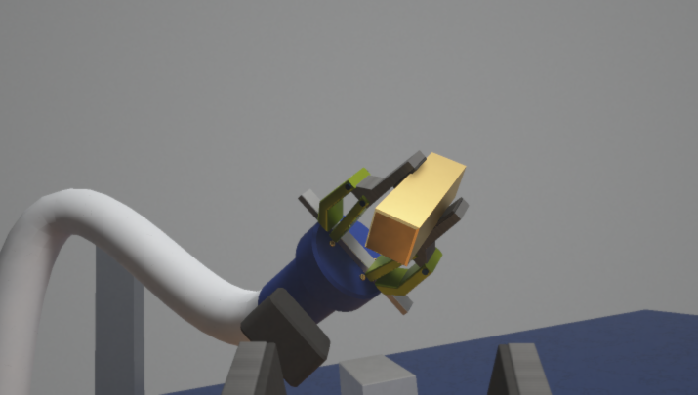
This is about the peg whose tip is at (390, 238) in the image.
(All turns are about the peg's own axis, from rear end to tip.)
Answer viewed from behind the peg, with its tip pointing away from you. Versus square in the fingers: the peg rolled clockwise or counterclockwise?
Clockwise
